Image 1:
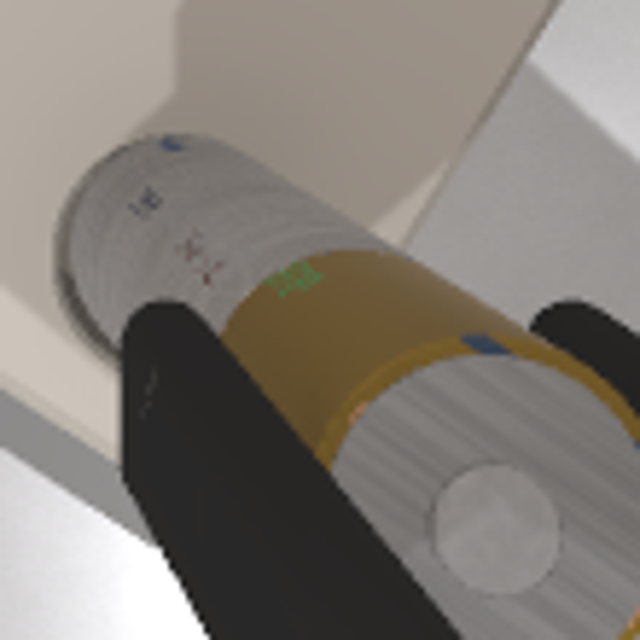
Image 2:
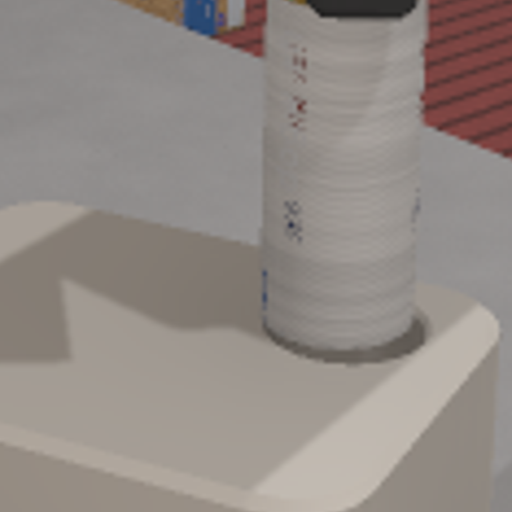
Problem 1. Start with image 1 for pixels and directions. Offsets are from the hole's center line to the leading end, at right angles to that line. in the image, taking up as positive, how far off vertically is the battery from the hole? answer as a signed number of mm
+1.4 mm
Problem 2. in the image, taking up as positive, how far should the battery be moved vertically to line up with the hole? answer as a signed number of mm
-1.4 mm
